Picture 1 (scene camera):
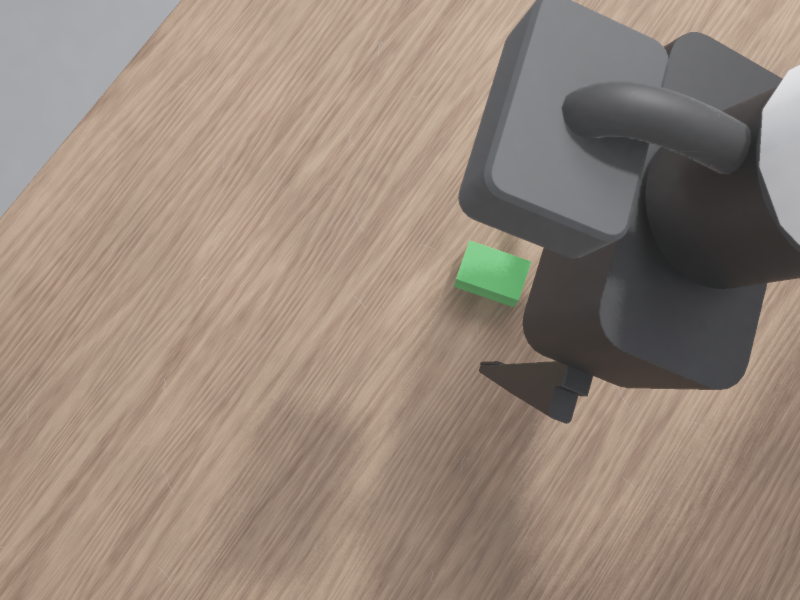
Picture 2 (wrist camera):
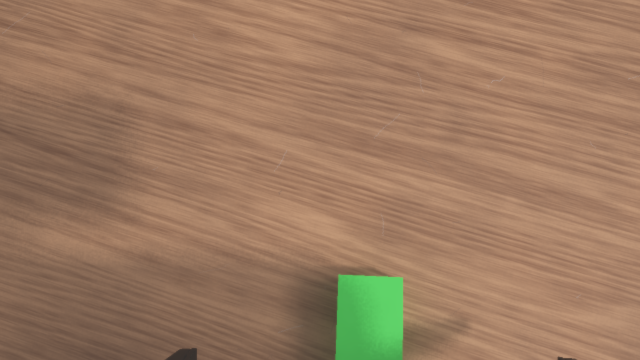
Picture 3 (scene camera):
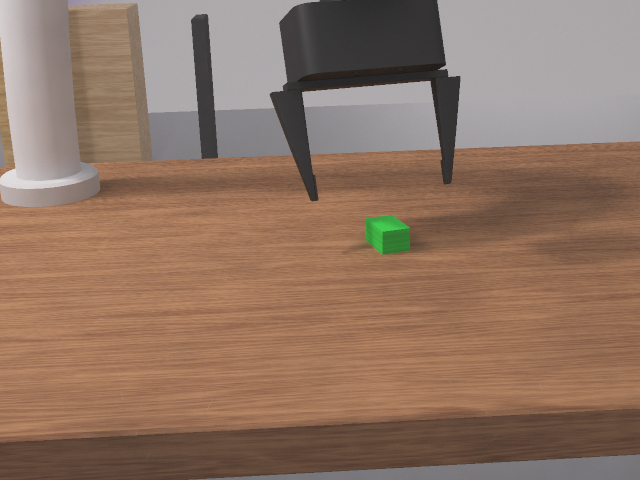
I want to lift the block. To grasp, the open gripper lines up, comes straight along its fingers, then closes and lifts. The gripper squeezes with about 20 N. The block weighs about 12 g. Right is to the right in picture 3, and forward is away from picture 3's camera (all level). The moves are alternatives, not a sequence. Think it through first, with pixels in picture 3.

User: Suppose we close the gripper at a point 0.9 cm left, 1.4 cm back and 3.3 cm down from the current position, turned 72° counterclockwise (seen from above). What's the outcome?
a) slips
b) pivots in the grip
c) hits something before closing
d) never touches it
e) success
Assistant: Open fingertips: (367, 219) and (378, 266)
Their height above the table: 0.6 cm
Way in: clear.
The fingers overlap it by 1.2 cm from their tips.
They meet a corner or a slope.
That's too steep for friction to hold.
Answer: a

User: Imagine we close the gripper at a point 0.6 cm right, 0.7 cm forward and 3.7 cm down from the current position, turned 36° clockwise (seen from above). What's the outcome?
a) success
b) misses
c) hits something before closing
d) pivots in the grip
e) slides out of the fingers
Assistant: Open fingertips: (326, 231) and (457, 241)
Their height above the table: 0.2 cm
Way in: clear.
The fingers overlap it by 1.7 cm from their tips.
They meet a corner or a slope.
That's too steep for friction to hold.
Answer: e

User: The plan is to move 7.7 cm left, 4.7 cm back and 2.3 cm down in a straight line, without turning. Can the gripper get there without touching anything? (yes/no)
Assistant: Path of the gripper's tip: (382, 192) to (278, 245)
Height above the table: 4.0 cm to 1.7 cm
Nothing is in the way.
Answer: yes

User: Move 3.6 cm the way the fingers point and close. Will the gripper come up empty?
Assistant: Open fingertips: (324, 249) and (451, 230)
Their height above the table: 0.6 cm
Way in: clear.
The fingers overlap it by 1.4 cm from their tips.
Width at the pads: 2.1 cm
Once gripped, the pads press on it head-on.
Weight: about 12 g
Center of mass: (387, 234)
The pads can hold that.
Answer: No

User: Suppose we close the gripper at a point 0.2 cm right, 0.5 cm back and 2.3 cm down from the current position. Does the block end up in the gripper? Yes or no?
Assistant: Open fingertips: (322, 232) and (448, 214)
Their height above the table: 1.7 cm
Way in: clear.
The fingers overlap it by 0.2 cm from their tips.
Width at the pads: 2.1 cm
Once gripped, the pads press on it head-on.
Weight: about 12 g
Center of mass: (387, 234)
The pads can hold that.
Answer: Yes
